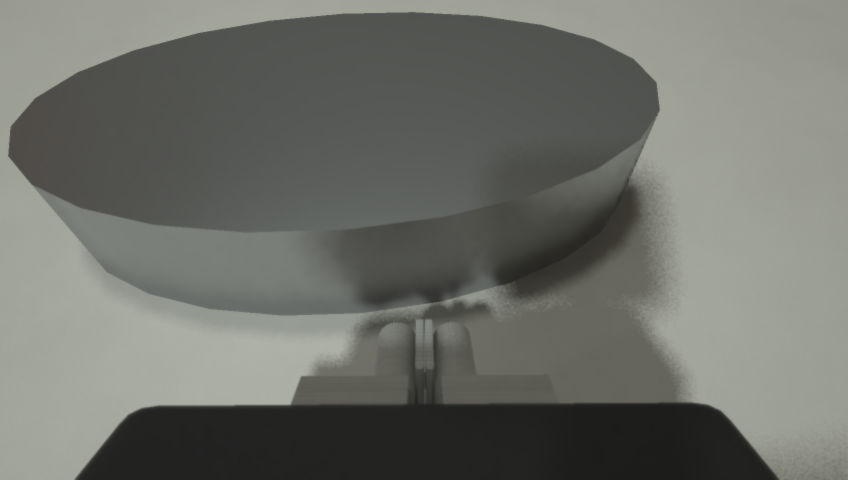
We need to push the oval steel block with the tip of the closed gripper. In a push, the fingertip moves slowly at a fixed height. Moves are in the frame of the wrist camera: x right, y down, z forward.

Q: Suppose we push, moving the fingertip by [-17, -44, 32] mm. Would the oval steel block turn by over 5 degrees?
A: No.

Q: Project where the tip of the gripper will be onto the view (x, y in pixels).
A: [364, 178]

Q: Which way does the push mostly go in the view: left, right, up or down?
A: up

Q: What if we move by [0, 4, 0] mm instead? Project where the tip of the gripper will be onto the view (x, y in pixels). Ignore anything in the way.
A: [424, 380]
